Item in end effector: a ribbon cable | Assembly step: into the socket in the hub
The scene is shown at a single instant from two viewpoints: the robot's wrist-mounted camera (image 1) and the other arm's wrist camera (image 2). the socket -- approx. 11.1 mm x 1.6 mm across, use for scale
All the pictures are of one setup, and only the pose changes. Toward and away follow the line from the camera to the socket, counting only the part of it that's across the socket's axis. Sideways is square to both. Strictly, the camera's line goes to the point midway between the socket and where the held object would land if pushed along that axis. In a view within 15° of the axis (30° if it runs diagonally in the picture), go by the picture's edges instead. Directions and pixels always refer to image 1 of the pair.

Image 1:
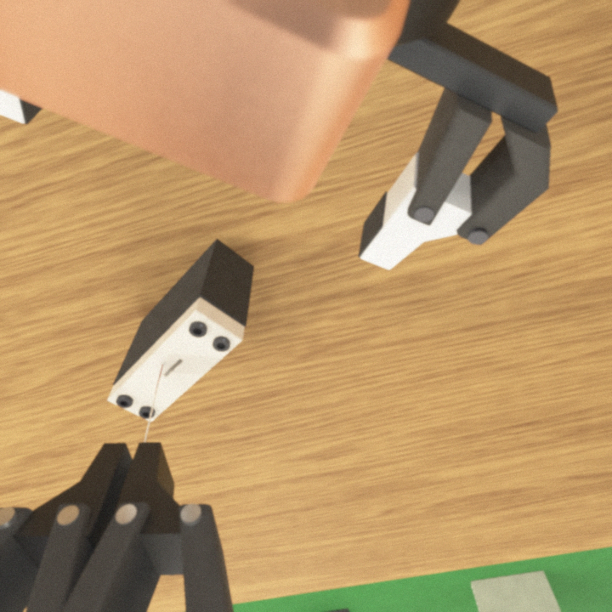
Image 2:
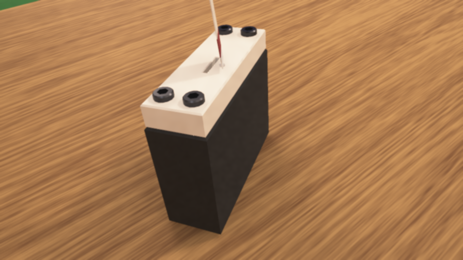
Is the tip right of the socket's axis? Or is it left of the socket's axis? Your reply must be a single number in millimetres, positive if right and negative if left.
-3.9

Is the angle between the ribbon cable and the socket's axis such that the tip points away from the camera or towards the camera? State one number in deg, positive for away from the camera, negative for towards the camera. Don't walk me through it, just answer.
-2

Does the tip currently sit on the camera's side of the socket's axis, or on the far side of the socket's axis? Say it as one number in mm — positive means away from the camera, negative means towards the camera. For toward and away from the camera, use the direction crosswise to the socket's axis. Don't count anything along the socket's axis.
-1.4

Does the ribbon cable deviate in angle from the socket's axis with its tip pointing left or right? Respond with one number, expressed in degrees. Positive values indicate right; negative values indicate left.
-4

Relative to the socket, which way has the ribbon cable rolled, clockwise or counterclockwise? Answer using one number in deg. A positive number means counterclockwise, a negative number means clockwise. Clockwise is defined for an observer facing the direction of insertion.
22
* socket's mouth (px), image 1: (172, 368)
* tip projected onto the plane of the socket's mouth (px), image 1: (163, 362)
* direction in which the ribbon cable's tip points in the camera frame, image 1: [-0.09, -0.63, 0.77]

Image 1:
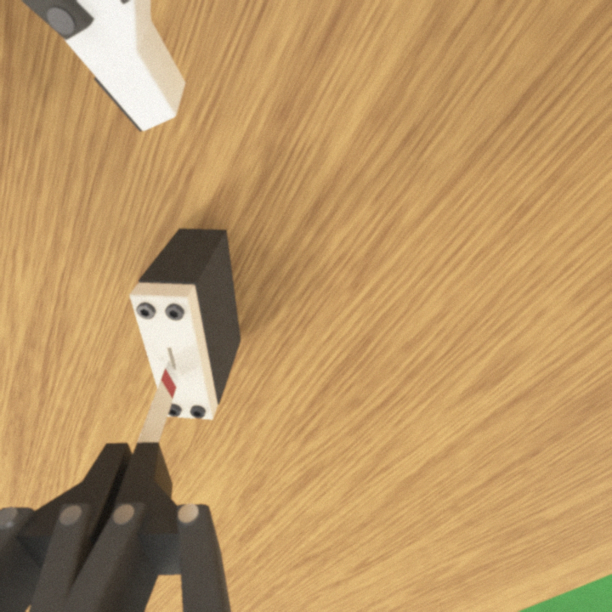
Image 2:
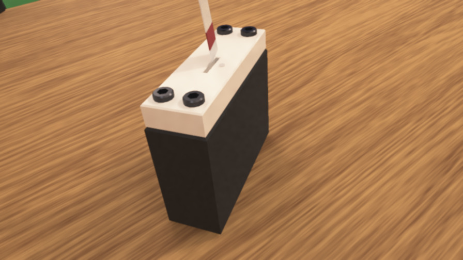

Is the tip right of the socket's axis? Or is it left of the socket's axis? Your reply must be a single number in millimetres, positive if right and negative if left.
2.3

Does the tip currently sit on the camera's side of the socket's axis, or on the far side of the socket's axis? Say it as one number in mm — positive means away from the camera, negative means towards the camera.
3.5

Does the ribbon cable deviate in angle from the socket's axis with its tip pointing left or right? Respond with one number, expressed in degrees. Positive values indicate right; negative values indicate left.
-5

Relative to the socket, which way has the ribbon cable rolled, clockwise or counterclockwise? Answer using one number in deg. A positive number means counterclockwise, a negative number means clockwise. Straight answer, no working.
13
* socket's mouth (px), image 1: (171, 359)
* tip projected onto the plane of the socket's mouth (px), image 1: (174, 367)
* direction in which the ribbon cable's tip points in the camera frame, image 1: [-0.01, -0.58, 0.82]

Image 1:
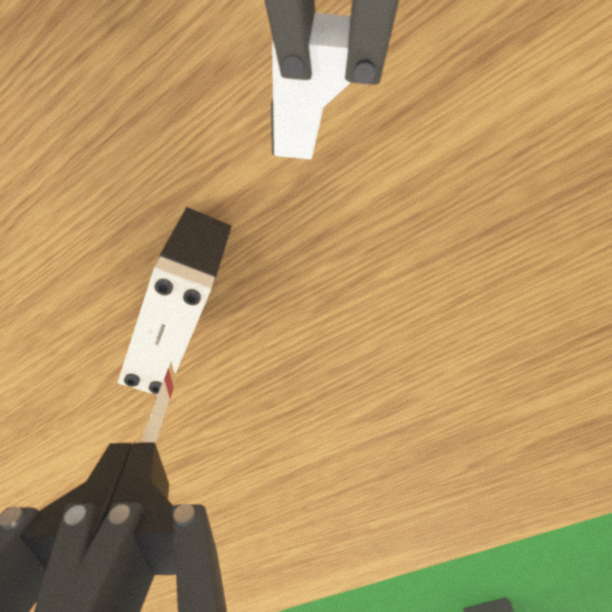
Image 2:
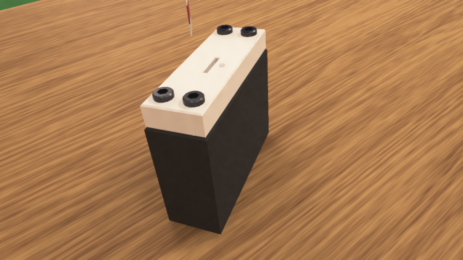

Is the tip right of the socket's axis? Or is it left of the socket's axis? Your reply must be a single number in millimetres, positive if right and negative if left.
9.0

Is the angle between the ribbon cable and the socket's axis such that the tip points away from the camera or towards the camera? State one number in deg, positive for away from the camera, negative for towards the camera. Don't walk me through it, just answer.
0

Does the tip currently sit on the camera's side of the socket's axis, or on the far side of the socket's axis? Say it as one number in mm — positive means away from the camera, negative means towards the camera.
6.3

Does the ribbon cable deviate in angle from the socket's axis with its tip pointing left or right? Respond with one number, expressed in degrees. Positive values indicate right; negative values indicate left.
0

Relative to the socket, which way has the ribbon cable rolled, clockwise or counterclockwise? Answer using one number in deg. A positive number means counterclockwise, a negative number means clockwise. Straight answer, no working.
26
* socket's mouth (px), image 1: (160, 335)
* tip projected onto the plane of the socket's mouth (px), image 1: (179, 354)
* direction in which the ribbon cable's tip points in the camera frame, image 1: [-0.01, -0.58, 0.82]

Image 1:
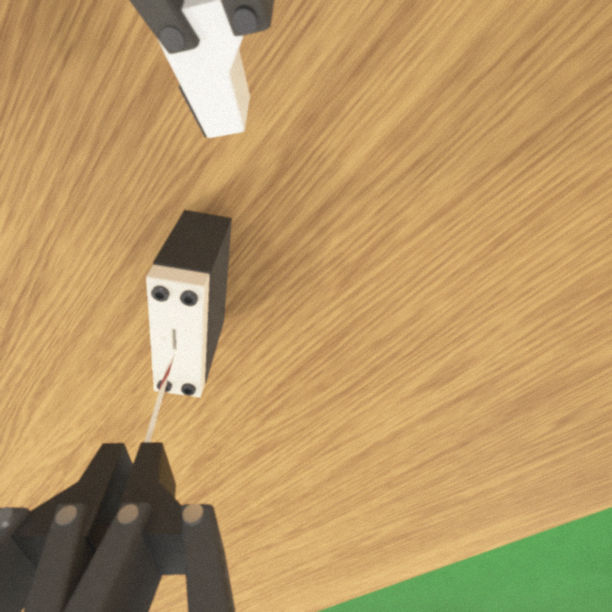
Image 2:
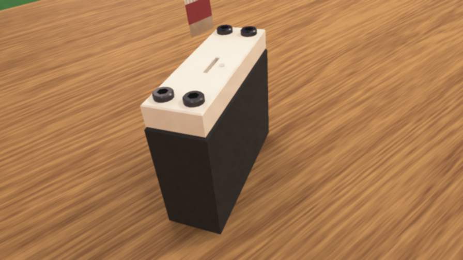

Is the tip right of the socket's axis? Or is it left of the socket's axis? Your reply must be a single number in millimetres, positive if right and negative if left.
1.6

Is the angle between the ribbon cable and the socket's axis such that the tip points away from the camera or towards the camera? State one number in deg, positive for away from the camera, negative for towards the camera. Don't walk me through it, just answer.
-2

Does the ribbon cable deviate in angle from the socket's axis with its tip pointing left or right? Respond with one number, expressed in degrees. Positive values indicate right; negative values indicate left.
-5

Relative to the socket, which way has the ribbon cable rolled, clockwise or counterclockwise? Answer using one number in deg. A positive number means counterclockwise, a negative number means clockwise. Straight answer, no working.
-20
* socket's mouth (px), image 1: (174, 339)
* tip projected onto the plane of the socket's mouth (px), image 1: (178, 340)
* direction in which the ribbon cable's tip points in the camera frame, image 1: [-0.02, -0.67, 0.74]

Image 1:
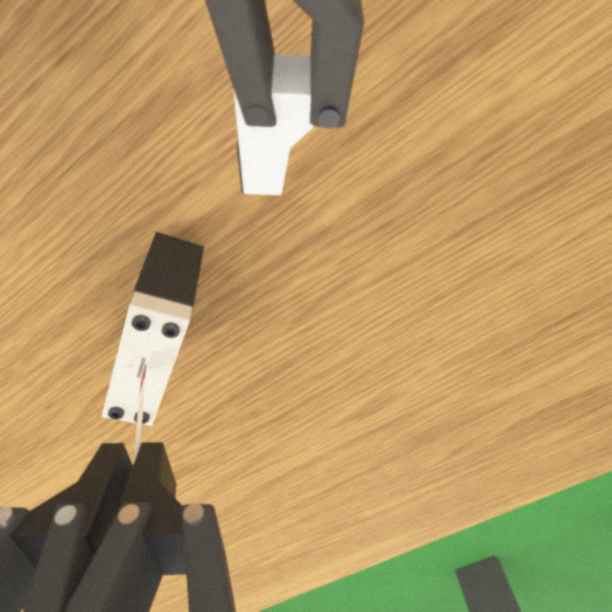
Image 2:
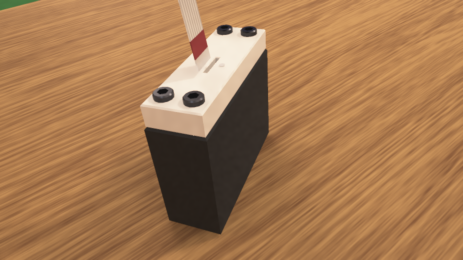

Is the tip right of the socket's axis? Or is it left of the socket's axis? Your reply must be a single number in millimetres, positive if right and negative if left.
0.7

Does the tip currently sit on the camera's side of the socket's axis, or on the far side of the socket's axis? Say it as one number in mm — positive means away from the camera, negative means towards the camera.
-3.6

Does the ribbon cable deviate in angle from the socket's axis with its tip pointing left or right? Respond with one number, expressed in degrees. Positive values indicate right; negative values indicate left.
-8

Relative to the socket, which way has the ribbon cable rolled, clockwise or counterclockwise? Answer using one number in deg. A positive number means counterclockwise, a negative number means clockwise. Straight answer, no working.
1
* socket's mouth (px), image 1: (141, 368)
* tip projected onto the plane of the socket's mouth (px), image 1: (145, 362)
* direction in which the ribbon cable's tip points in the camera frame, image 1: [-0.22, -0.63, 0.74]
